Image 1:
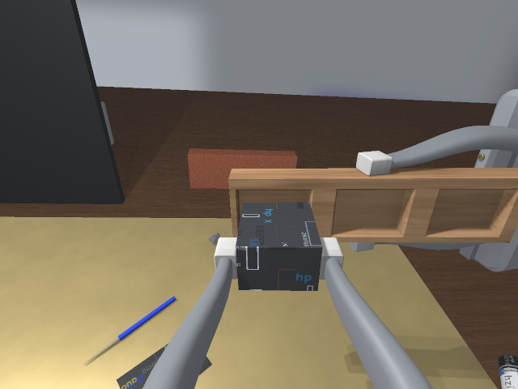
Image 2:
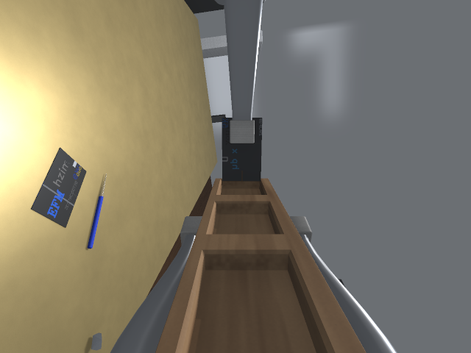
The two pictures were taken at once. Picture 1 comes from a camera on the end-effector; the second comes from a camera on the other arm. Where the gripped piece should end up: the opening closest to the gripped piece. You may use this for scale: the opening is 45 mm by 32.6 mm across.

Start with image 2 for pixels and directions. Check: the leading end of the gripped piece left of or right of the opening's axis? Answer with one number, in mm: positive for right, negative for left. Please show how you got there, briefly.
Leading end at (241, 175), opening at (241, 186)
Gap along the axis ≈ 8.6 mm
Pushed straight in, it lands at (240, 186)
Its miss has a component of 0.1 px left
Scale that way ≈ 1.29 px/mm
Offset = 0.1 / 1.29 = 0.1 mm
Answer: -0.1

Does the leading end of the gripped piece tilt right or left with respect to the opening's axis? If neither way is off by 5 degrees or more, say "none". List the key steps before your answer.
Leading end at (241, 175)
20 mm back along its center line: (241, 149)
If it were straight, that would be at (241, 149)
The difference has a component of 0.0 px right
At about 1.34 px/mm, that's 0.0 / 1.34 = 0.0 mm
Its rear end leans asin(0.0 / 20) = 0° that way
Answer: none
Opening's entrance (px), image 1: (273, 214)
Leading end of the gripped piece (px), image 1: (275, 221)
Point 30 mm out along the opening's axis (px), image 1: (275, 242)
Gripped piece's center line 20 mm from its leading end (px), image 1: (276, 241)
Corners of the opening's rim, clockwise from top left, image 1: (237, 190), (311, 190), (307, 235), (239, 235)
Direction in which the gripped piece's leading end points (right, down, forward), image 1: [0.03, -0.44, 0.90]
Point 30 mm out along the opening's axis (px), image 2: (241, 147)
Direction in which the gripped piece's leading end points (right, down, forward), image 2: [0.00, 0.98, 0.21]
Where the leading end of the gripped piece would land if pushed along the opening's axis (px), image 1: (275, 214)
